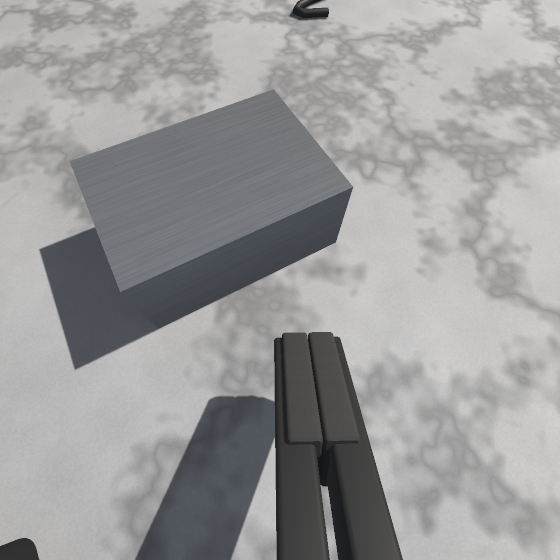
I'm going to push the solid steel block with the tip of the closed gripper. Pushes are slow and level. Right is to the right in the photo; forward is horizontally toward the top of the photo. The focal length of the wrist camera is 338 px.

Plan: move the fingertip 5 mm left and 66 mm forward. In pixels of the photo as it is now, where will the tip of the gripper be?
(287, 183)

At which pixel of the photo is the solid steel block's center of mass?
(217, 206)

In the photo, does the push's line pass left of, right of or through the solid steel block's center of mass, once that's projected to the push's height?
Right of it

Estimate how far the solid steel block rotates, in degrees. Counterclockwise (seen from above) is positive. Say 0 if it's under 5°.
29
